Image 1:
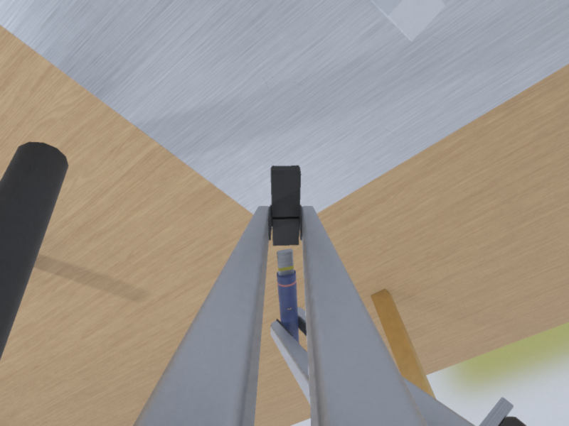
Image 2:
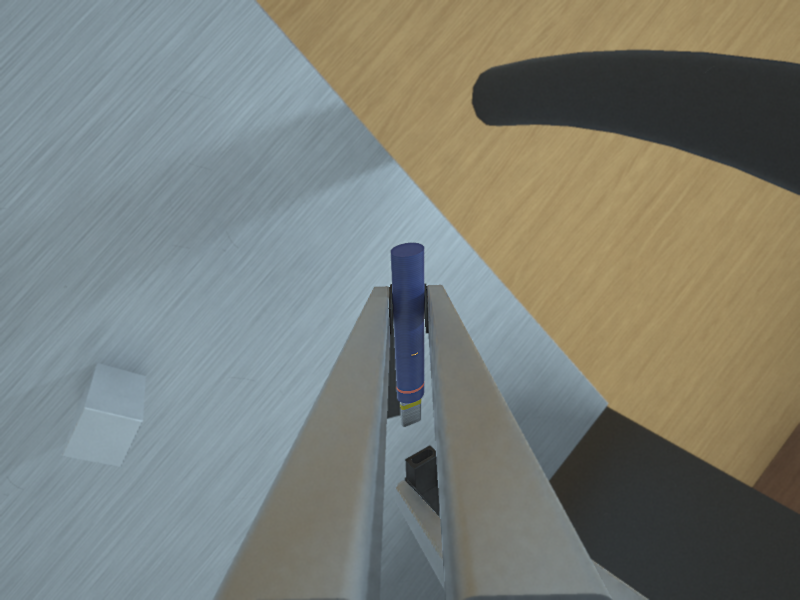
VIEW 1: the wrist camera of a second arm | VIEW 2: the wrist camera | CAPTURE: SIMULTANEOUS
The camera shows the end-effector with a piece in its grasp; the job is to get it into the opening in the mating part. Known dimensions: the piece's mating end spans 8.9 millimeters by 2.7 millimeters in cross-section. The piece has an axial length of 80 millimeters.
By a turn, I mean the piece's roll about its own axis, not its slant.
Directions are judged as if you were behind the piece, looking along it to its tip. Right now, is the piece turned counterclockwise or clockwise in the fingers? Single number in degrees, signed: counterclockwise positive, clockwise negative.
26

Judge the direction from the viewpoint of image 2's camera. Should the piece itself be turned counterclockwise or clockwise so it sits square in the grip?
Clockwise

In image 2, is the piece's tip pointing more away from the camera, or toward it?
Away
